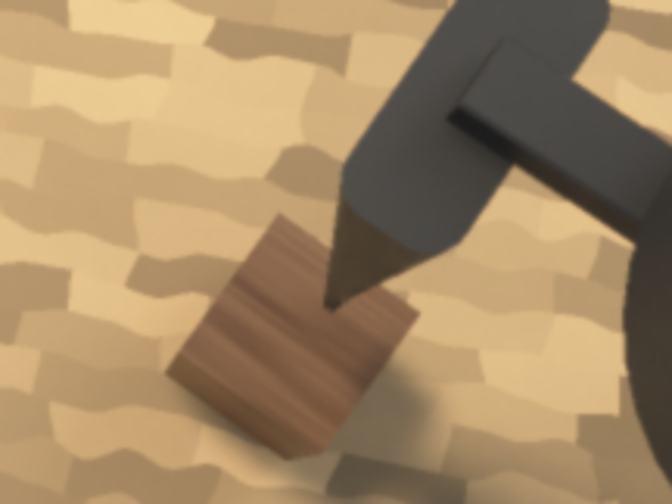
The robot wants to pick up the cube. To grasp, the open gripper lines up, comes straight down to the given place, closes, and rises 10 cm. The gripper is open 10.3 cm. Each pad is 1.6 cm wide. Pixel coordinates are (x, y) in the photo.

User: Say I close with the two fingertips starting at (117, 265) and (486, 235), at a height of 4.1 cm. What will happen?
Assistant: It slips out as the fingers close.
